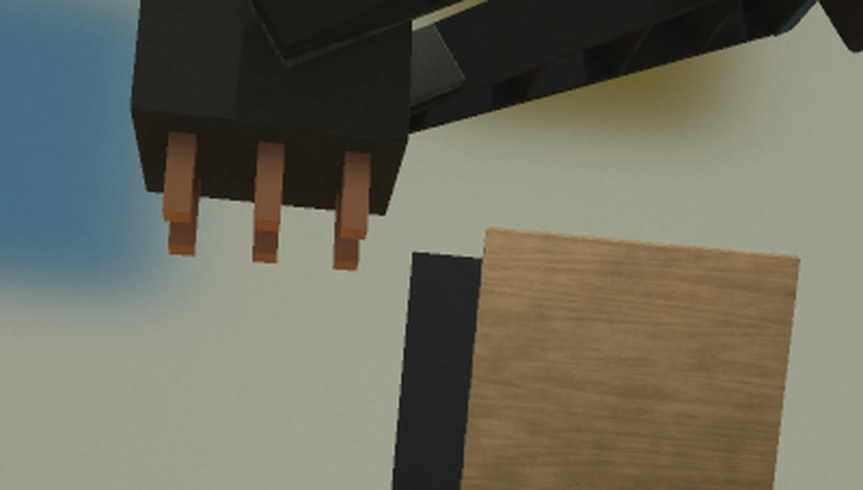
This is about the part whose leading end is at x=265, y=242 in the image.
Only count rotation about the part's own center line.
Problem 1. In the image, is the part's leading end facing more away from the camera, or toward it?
toward
